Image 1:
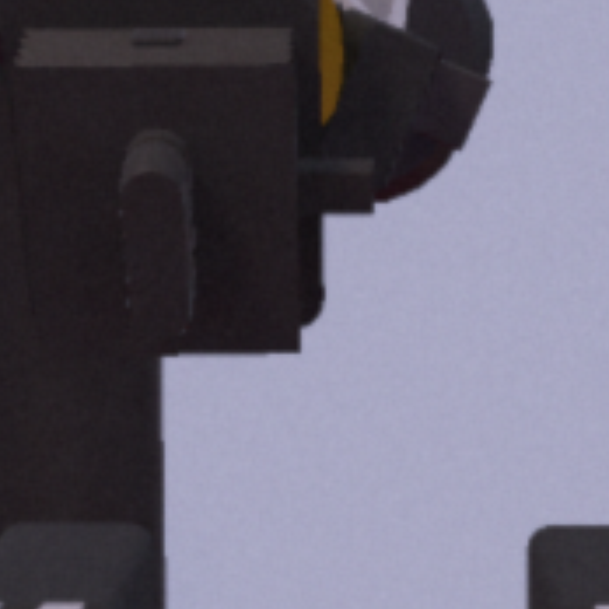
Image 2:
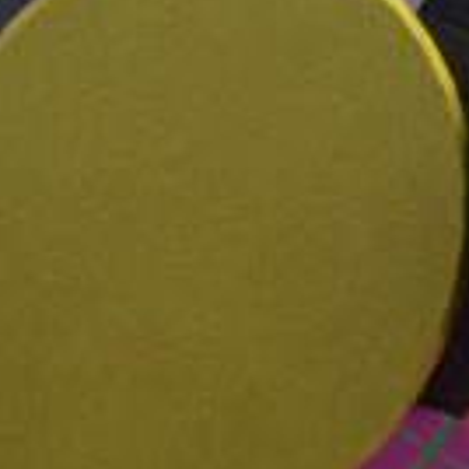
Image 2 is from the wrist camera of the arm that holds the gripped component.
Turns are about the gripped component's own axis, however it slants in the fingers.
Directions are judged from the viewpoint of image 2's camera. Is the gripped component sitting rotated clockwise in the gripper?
Yes
